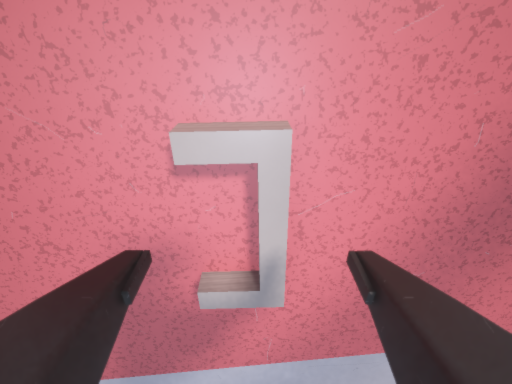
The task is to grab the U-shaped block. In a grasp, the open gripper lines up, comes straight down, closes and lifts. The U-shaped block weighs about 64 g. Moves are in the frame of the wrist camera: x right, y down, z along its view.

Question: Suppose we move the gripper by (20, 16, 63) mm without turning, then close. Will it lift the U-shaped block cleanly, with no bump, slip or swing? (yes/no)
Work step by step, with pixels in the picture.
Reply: Open fingertips: (227, 255) and (342, 255)
Their height above the table: 28 mm
Way in: clear.
Between the pads: nothing. They close 9 mm short of it.
Answer: no

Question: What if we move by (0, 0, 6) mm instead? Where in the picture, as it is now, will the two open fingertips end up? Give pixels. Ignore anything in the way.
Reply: (157, 251) and (341, 251)

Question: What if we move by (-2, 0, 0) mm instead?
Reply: (145, 254) and (340, 255)
